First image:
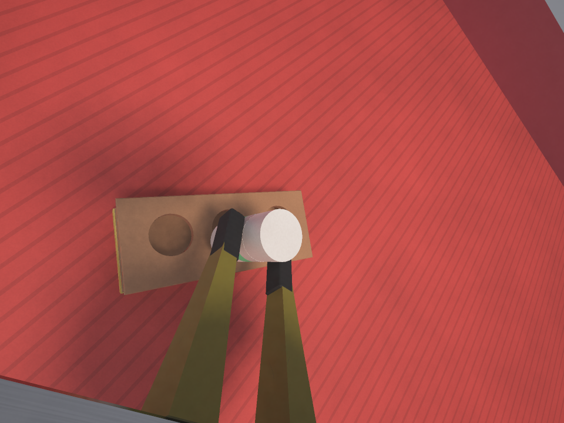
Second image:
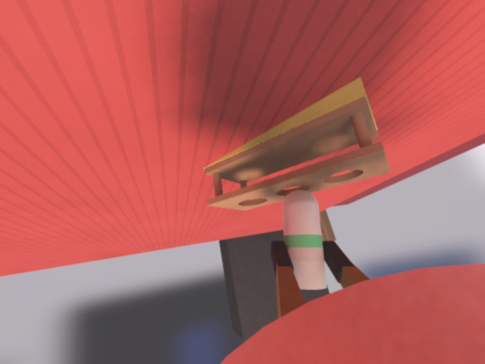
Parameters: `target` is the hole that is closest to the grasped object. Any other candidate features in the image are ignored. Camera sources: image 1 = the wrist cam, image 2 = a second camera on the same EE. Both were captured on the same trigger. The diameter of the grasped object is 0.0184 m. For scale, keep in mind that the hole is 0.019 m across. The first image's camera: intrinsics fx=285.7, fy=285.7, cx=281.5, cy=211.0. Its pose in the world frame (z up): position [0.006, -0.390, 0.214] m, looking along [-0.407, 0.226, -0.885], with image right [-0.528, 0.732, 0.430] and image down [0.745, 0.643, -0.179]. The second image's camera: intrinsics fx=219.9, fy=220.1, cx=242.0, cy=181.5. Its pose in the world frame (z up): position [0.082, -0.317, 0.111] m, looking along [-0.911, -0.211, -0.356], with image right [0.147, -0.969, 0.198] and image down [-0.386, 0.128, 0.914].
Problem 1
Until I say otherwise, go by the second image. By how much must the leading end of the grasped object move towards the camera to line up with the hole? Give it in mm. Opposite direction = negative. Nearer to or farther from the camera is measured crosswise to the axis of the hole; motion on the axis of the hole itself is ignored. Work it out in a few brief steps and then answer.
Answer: The second image: leading end at (298, 190), hole at (292, 191)
The first image: leading end at (222, 241), hole at (230, 228)
Let g be the gap along the axis, d the offset away from the second image's camera, and s the offset to the right in the second image
s ≈ 3.4 mm
In the second image it looks 0.4 mm out along the axis: 0.97 g + 0.23 d = 0.4
In the first image it looks 4.7 mm across the axis (down is positive): -0.82 d - 0.57 s = 4.7
Solving: g = 2.3 mm, d = -8.1 mm
Answer: -8.1
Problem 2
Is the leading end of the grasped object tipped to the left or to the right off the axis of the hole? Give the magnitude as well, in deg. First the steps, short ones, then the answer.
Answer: Leading end at (298, 190)
30 mm back along its center line: (303, 249)
If it were straight, that would be at (311, 248)
The difference has a component of 7.7 px to the left
At about 2.07 px/mm, that's 7.7 / 2.07 = 3.7 mm
Its back end leans asin(3.7 / 30) = 7° that way, so its leading end points to the right
Answer: right, 7°
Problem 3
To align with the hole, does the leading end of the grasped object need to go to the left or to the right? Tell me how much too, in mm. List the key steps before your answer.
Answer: Leading end at (298, 190), hole at (292, 191)
Gap along the axis ≈ 2.4 mm
Pushed straight in, it lands at (297, 186)
Its miss has a component of 6.3 px to the right
Scale that way ≈ 1.84 px/mm
Offset = 6.3 / 1.84 = 3.4 mm
Answer: left, 3.4 mm
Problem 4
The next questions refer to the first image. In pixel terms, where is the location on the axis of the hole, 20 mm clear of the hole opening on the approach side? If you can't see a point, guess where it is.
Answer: (247, 221)
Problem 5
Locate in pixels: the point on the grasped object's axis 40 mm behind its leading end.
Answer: (271, 236)
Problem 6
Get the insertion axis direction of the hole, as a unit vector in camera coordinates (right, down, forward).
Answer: [-0.51, 0.19, 0.84]
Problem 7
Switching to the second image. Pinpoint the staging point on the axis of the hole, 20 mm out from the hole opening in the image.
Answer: (299, 226)
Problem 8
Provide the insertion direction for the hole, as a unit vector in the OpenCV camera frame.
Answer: [-0.12, -0.94, 0.31]
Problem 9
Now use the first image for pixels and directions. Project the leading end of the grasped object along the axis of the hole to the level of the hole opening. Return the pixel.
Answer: (220, 242)
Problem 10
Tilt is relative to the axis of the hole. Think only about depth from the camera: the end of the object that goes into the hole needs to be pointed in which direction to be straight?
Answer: Away from the camera
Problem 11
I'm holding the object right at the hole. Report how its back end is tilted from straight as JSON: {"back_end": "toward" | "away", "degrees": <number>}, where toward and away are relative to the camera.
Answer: {"back_end": "away", "degrees": 6}
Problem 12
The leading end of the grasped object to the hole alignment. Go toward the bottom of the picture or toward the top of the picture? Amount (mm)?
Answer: up, 5.0 mm
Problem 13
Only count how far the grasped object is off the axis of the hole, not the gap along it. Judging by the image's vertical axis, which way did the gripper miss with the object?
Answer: Down
